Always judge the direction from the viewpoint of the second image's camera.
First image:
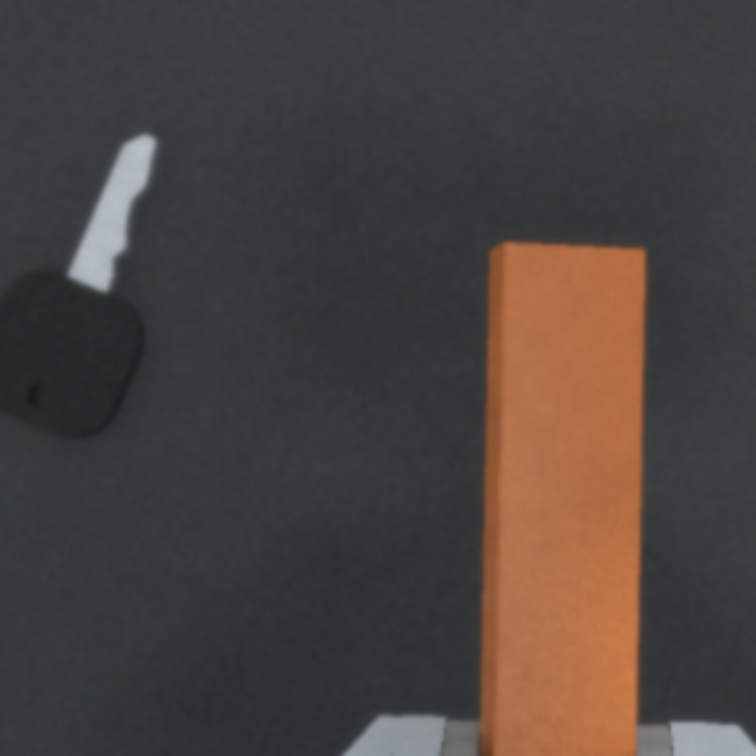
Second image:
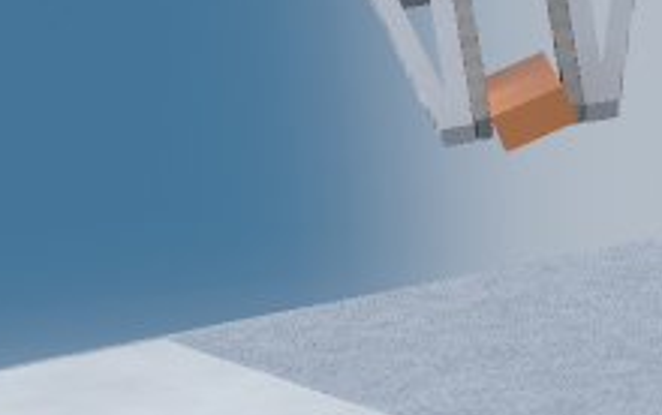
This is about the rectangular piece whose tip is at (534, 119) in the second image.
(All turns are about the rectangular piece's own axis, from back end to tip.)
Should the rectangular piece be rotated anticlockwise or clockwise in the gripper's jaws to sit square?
Clockwise
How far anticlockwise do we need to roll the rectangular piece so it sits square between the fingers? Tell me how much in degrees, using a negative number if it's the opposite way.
-14
